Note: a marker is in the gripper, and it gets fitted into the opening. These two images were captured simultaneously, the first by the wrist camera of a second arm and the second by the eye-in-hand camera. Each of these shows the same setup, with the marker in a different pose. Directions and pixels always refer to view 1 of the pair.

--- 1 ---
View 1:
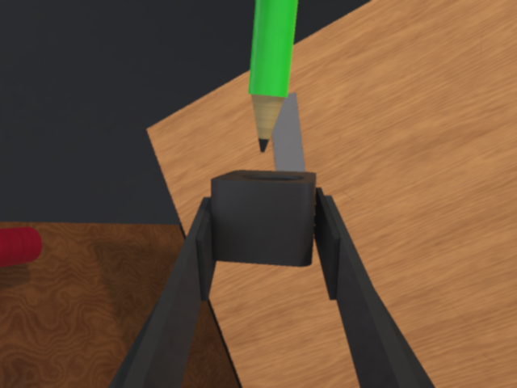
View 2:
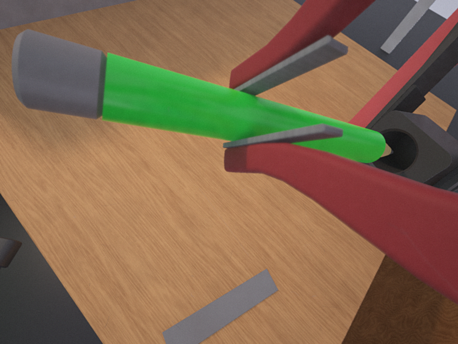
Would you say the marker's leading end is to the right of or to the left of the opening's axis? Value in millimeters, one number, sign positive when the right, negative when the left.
-3.8
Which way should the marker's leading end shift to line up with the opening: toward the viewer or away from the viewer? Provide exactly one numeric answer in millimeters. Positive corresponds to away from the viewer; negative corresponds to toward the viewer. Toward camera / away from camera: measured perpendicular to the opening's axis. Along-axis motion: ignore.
3.2
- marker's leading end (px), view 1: (262, 152)
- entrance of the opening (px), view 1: (272, 177)
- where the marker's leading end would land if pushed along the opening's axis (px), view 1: (262, 177)
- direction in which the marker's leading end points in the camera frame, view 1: [-0.09, 0.97, 0.24]

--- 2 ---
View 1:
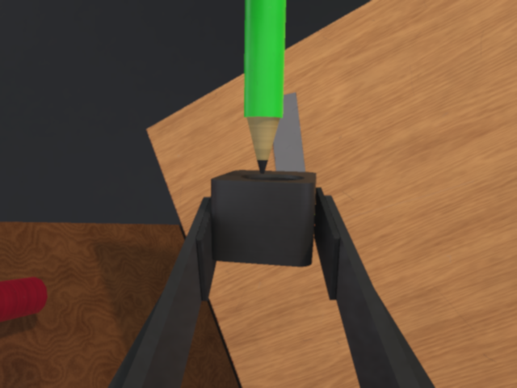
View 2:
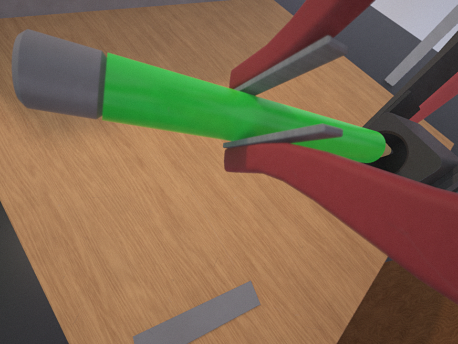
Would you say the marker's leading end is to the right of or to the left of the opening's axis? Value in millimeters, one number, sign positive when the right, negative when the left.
-3.8
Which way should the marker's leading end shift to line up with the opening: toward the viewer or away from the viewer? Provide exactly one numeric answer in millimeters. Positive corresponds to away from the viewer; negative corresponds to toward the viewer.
4.3
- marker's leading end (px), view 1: (262, 173)
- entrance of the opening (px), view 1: (272, 177)
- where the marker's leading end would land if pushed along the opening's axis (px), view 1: (262, 178)
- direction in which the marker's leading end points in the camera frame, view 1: [-0.02, 0.99, 0.14]

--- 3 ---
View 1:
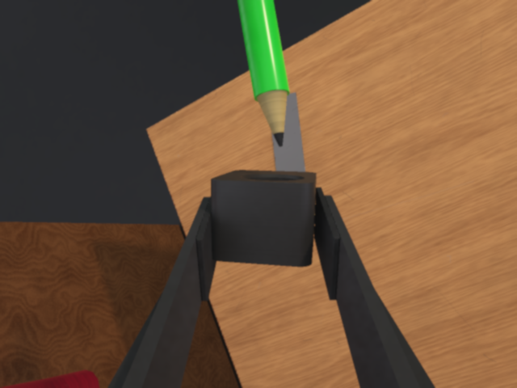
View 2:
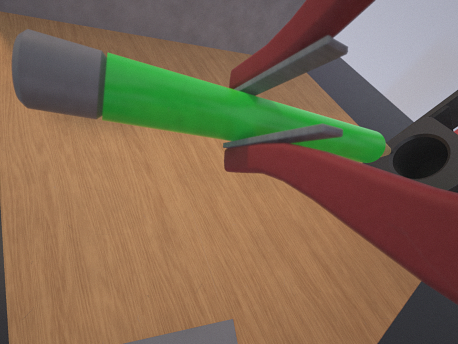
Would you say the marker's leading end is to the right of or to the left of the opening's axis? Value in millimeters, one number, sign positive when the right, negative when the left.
2.8
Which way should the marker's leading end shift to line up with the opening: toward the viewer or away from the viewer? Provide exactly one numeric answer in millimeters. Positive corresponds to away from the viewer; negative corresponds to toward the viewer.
-5.0
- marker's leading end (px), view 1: (280, 146)
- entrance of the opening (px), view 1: (272, 177)
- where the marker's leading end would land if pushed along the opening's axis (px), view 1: (279, 175)
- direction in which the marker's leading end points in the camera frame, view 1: [0.17, 0.98, -0.08]

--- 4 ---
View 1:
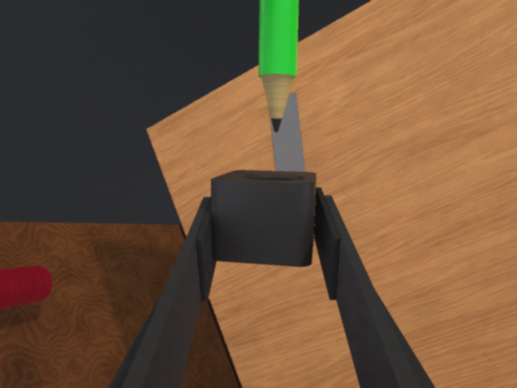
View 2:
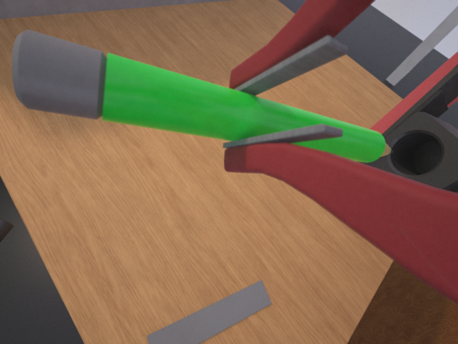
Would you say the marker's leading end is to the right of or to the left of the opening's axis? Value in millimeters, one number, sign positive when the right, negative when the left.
0.9
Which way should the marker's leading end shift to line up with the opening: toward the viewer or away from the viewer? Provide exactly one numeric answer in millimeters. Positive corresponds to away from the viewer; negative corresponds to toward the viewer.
-2.0
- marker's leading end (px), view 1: (276, 132)
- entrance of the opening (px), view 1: (272, 177)
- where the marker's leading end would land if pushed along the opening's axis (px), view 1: (275, 176)
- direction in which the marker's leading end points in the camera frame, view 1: [-0.02, 0.99, 0.14]

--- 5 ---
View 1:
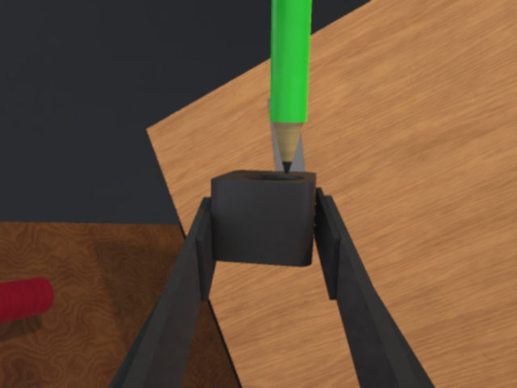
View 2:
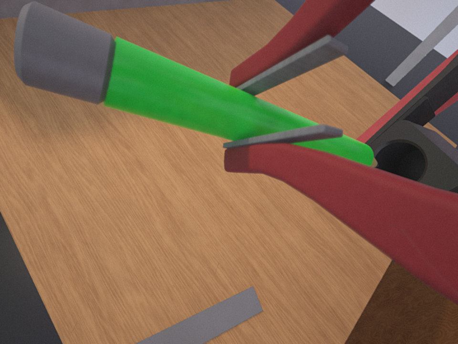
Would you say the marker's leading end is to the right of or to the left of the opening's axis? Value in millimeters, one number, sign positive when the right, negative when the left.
5.2
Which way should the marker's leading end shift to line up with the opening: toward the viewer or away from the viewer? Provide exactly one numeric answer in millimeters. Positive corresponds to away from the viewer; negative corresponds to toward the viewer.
-5.3
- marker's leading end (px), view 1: (286, 173)
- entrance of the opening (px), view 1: (272, 177)
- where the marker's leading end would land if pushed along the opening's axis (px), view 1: (286, 176)
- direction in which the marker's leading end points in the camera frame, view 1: [-0.01, 0.97, 0.24]

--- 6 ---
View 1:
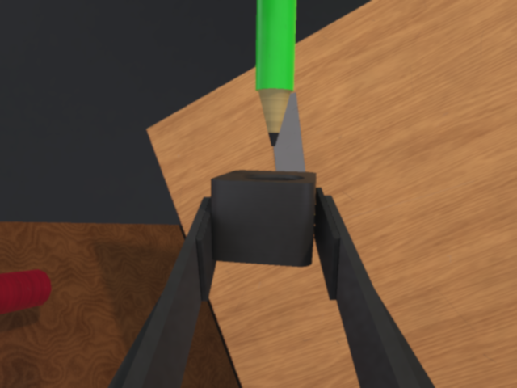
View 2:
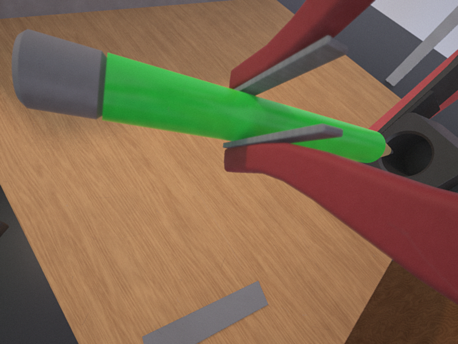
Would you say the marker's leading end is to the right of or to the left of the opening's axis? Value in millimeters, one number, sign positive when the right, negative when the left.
0.0
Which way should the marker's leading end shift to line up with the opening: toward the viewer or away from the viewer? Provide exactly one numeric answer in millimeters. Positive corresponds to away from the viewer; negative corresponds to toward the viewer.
0.0
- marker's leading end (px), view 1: (273, 146)
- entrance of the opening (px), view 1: (272, 177)
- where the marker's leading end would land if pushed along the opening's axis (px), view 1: (272, 177)
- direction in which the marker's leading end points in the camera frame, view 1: [-0.02, 0.99, 0.14]
